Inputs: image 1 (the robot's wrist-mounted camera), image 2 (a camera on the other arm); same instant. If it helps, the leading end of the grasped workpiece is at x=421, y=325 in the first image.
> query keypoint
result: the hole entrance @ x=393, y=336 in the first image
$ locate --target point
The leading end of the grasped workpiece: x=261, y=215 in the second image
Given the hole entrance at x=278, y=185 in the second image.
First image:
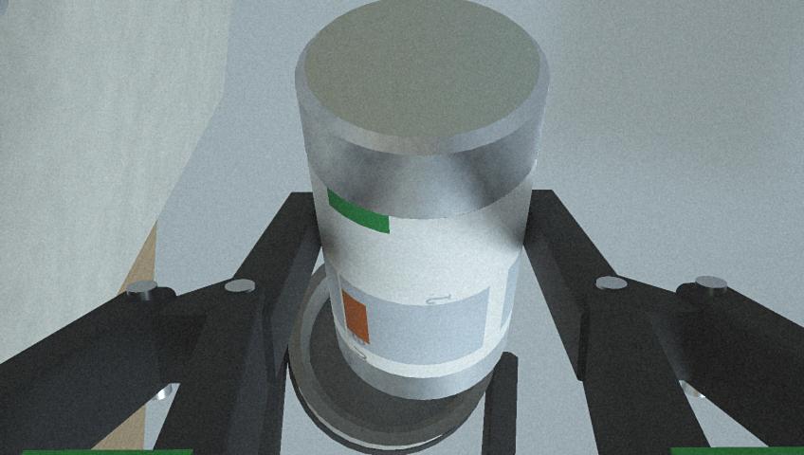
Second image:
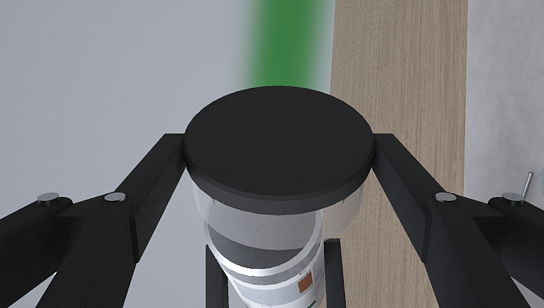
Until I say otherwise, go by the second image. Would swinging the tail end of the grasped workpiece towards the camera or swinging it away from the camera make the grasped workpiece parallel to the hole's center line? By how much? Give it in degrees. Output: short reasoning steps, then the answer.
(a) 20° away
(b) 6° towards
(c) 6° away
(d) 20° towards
Leading end at x=261, y=215
50 mm back along its center line: x=275, y=259
If it were straight, that would be at x=263, y=293
The difference has a component of 29.7 px away from the camera
At about 1.76 px/mm, that's 29.7 / 1.76 = 16.9 mm
Its tail end leans asin(16.9 / 50) = 20° that way, so its leading end points towards the camera
So: d

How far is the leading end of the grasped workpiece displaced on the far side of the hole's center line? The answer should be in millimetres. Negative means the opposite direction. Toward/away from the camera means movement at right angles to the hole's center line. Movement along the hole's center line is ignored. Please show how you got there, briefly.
The second image: leading end at x=261, y=215, hole at x=278, y=185
The first image: leading end at x=421, y=325, hole at x=393, y=336
Let g be the gap along the axis, d the offset away from the second image's camera, and s the offset to the right in the second image
s ≈ -6.6 mm
In the second image it looks 12.0 mm out along the axis: 0.74 g - 0.67 d - 0.02 s = 12.0
In the first image it looks 5.2 mm out along the axis: 0.22 g + 0.95 d - 0.23 s = 5.2
Solving: g = 16.2 mm, d = 0.1 mm
So: 0.1

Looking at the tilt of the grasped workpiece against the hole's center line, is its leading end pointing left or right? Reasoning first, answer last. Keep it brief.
Leading end at x=261, y=215
50 mm back along its center line: x=275, y=259
If it were straight, that would be at x=263, y=293
The difference has a component of 12.7 px right
At about 2.15 px/mm, that's 12.7 / 2.15 = 5.9 mm
Its tail end leans asin(5.9 / 50) = 7° that way, so its leading end points left
So: left

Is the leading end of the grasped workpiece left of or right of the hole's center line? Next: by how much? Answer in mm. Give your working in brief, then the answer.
Leading end at x=261, y=215, hole at x=278, y=185
Gap along the axis ≈ 16.1 mm
Pushed straight in, it lands at x=260, y=185
Its miss has a component of 17.8 px left
Scale that way ≈ 2.71 px/mm
Offset = 17.8 / 2.71 = 6.6 mm
So: 6.6 mm left
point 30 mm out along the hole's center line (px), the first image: x=401, y=311
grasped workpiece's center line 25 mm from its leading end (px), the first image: x=421, y=269
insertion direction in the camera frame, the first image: [-0.08, 0.36, 0.93]
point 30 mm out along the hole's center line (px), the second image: x=278, y=240
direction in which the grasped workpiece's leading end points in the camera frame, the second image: [-0.11, -0.53, -0.84]
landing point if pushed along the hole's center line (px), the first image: x=416, y=337
